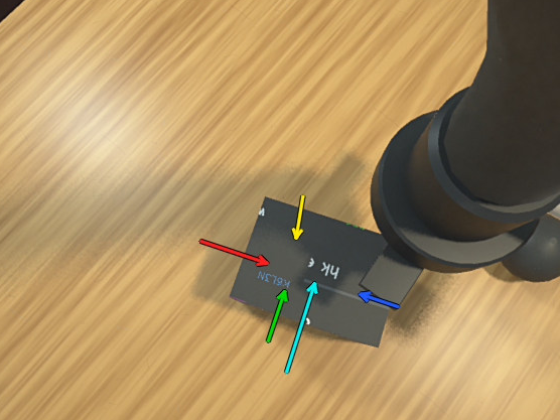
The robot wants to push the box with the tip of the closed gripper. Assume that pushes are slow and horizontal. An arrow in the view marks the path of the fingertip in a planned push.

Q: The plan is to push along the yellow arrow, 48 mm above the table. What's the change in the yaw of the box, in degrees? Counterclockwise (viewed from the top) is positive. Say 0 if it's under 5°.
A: 13
